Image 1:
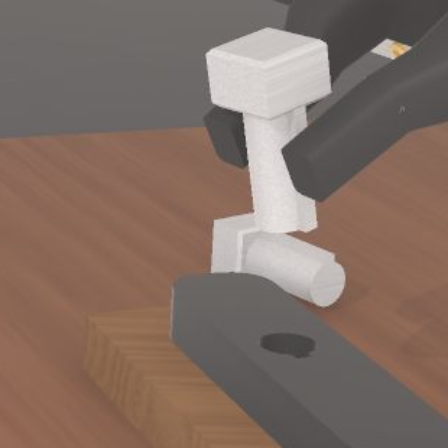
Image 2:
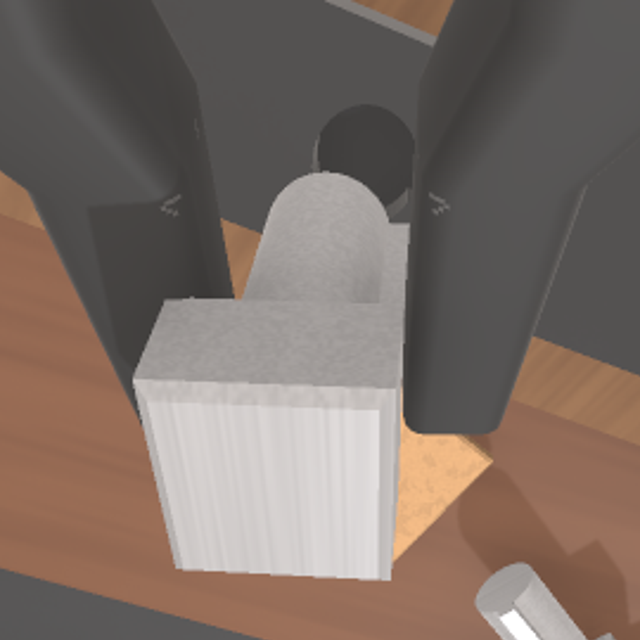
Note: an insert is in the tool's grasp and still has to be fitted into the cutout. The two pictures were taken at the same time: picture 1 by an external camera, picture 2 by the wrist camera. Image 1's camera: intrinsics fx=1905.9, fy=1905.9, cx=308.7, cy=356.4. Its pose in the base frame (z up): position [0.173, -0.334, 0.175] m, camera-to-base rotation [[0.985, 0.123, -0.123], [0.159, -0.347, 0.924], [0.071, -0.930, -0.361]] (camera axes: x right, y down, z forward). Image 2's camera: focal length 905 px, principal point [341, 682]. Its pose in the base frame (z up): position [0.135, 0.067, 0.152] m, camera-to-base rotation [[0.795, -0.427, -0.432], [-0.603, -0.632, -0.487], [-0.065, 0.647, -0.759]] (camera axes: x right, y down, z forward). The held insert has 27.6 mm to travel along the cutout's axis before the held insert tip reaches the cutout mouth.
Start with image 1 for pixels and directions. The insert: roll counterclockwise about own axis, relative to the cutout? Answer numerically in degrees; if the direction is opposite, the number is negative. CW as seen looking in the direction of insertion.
19
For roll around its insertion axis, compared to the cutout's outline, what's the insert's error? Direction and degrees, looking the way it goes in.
Counterclockwise 19°
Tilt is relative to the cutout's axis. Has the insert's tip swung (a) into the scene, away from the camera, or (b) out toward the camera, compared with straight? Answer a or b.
a
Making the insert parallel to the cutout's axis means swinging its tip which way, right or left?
left
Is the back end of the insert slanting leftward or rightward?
It slants leftward.
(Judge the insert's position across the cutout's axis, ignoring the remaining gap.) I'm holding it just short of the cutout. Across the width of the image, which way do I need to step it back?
To the right.
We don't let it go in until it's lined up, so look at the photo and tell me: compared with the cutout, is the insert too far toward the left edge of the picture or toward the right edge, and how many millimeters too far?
Toward the left edge, 2.5 mm
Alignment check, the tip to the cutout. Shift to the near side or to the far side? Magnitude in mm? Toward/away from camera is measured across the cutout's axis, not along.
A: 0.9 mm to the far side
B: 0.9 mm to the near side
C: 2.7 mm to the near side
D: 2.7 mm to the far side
B
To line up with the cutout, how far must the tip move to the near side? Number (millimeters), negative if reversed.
0.9
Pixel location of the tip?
[284, 220]
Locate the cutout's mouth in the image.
[287, 343]
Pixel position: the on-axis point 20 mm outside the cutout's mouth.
[294, 256]
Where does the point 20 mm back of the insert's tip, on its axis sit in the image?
[275, 133]
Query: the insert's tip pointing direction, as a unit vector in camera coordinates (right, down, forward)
[0.09, 0.88, 0.46]
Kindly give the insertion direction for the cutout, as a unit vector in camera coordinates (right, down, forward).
[-0.07, 0.93, 0.36]
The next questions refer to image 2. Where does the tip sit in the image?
[328, 239]
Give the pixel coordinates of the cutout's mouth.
[365, 167]
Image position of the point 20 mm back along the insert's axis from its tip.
[304, 350]
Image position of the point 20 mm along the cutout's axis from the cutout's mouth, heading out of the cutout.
[356, 208]
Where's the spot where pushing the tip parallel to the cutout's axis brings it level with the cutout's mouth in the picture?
[345, 177]
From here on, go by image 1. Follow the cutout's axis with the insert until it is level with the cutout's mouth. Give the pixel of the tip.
[276, 341]
